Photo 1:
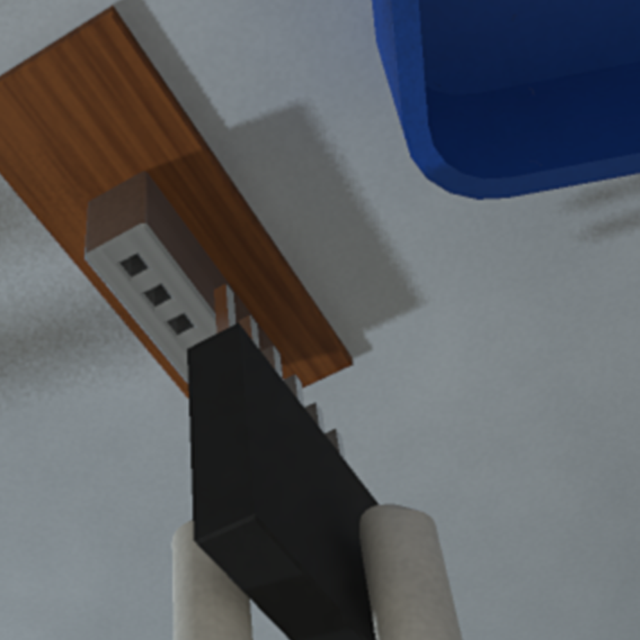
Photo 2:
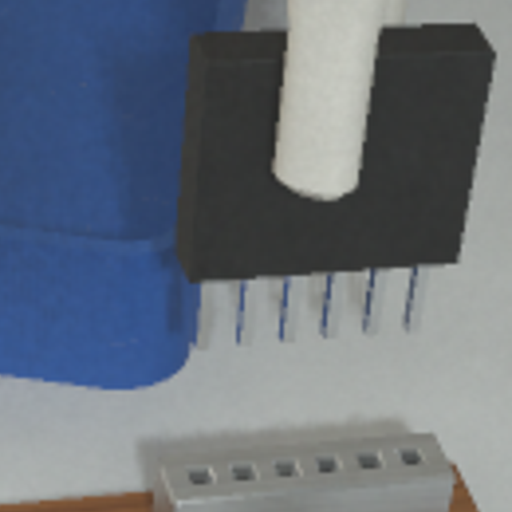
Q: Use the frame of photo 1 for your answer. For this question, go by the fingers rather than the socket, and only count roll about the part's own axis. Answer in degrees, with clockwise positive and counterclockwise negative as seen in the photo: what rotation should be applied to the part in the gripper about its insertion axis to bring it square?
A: +30.3°
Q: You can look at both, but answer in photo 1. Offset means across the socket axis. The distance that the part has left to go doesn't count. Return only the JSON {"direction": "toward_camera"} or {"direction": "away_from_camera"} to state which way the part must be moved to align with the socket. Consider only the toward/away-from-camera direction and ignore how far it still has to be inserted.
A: {"direction": "away_from_camera"}
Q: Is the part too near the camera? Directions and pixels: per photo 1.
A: Yes
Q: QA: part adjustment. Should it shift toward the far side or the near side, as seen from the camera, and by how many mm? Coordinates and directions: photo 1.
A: Far side, 3.0 mm
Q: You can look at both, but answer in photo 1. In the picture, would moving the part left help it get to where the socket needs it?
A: Yes
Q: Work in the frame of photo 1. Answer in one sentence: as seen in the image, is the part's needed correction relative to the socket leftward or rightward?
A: Its needed correction is leftward.
